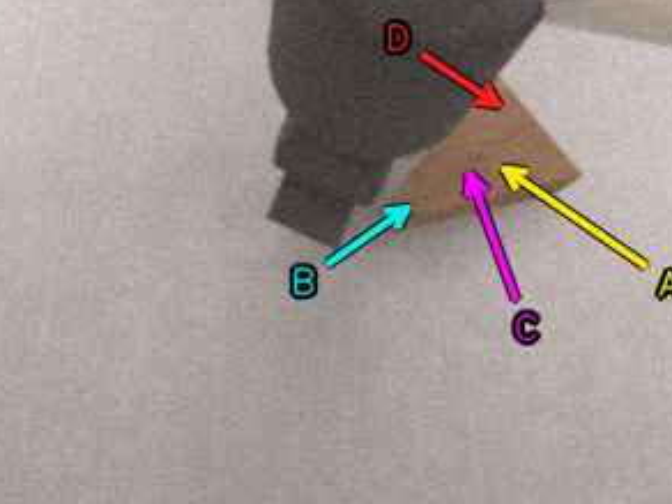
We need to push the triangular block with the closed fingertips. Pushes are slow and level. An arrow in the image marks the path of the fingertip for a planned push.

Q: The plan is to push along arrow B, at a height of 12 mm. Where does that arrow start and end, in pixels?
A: From (328, 263) to (407, 208)

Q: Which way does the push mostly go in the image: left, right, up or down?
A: right

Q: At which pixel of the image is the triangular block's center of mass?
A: (473, 161)

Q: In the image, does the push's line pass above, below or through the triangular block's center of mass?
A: Through it

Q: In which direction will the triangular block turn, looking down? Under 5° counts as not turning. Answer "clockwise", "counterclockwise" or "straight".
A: straight
